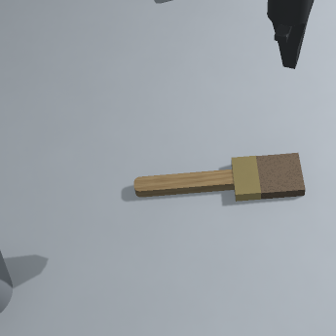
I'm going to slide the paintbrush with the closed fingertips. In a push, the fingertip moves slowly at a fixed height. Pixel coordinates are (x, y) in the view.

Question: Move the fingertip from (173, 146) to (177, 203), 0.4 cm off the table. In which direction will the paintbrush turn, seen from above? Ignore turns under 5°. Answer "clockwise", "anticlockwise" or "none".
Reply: anticlockwise
